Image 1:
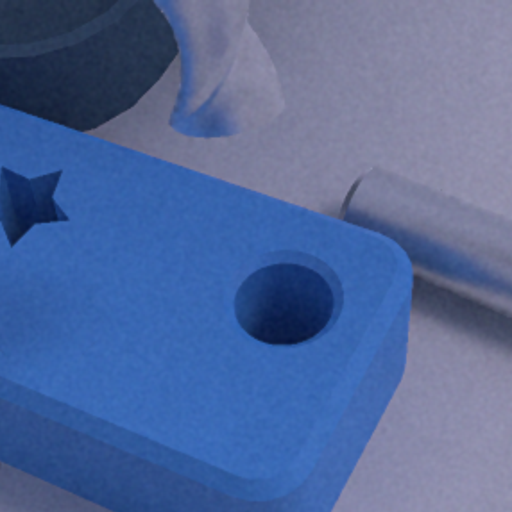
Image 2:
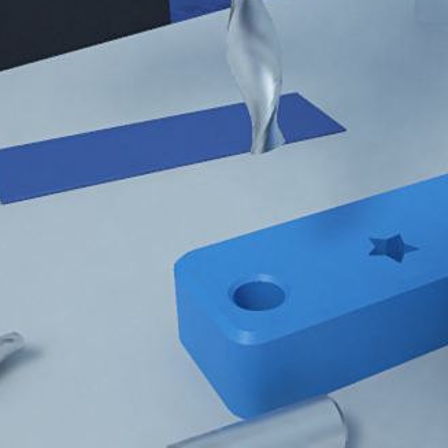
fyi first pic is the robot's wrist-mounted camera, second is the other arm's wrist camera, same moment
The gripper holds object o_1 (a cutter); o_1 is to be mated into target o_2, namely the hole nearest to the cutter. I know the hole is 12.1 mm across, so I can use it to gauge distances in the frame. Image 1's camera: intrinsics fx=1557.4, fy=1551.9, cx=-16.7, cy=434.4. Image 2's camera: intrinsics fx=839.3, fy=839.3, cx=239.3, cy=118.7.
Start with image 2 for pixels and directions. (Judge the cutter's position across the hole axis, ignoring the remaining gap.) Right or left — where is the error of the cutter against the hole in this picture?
Right
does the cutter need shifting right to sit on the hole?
no
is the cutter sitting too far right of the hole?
yes
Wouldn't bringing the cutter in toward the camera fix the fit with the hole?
Yes
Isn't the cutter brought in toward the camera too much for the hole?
No
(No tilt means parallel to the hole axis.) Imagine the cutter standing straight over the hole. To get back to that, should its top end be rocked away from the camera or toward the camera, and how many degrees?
Toward the camera, 10.7 degrees.
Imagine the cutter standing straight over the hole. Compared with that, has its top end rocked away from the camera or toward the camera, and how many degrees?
Away from the camera, 10.7 degrees.
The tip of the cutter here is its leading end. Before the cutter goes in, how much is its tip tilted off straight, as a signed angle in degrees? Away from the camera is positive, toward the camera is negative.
-10.7°
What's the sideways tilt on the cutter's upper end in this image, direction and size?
Left, 6.7°
